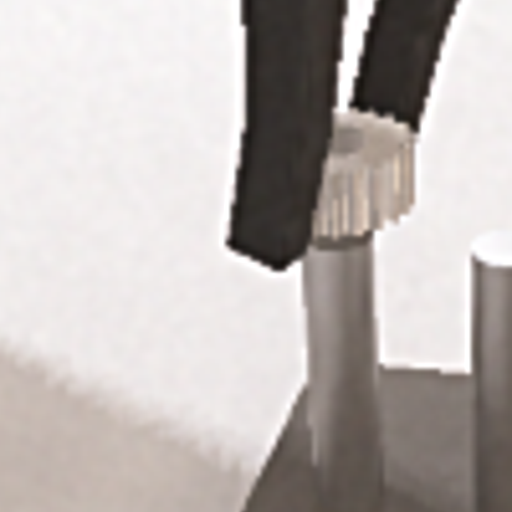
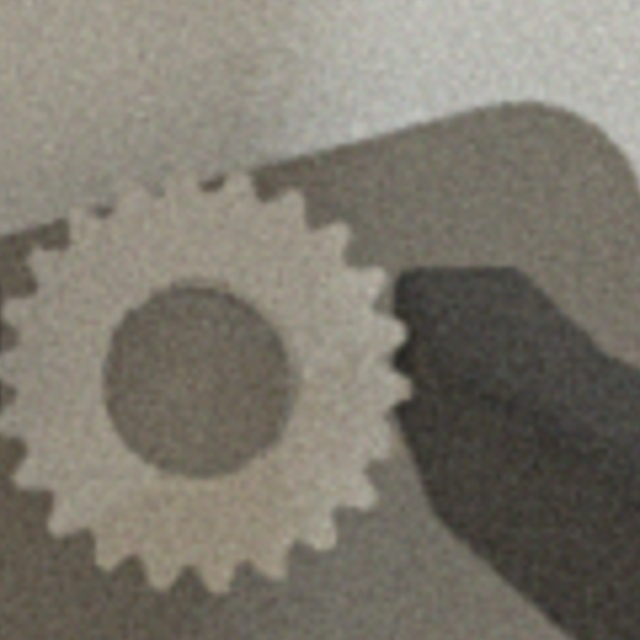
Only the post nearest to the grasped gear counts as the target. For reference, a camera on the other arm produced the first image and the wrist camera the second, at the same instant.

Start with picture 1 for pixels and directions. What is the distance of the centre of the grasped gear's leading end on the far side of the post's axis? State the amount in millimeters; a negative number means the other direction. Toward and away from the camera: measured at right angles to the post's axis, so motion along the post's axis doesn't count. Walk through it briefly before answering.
Leading end at (335, 201), post at (336, 234)
Gap along the axis ≈ 6.3 mm
Pushed straight on, it lands at (336, 233)
Its miss has a component of 0.1 px further from the camera
Scale that way ≈ 2.58 px/mm
Offset = 0.1 / 2.58 = 0.0 mm
=> 0.0
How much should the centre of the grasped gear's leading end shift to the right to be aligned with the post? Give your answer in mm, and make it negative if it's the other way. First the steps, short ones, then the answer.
Leading end at (335, 201), post at (336, 234)
Gap along the axis ≈ 6.3 mm
Pushed straight on, it lands at (336, 233)
Its miss has a component of 0.0 px to the right
Scale that way ≈ 5.68 px/mm
Offset = 0.0 / 5.68 = 0.0 mm
=> 0.0
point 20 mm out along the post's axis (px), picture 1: (331, 130)
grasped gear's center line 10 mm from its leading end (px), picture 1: (332, 149)
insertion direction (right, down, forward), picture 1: [0.03, 0.84, 0.53]
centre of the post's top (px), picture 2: (194, 383)
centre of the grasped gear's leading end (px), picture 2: (196, 381)
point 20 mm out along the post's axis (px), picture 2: (200, 377)
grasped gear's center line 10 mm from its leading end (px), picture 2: (200, 378)
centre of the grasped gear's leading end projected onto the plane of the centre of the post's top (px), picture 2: (195, 383)
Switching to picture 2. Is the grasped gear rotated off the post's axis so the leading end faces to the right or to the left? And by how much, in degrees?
0°
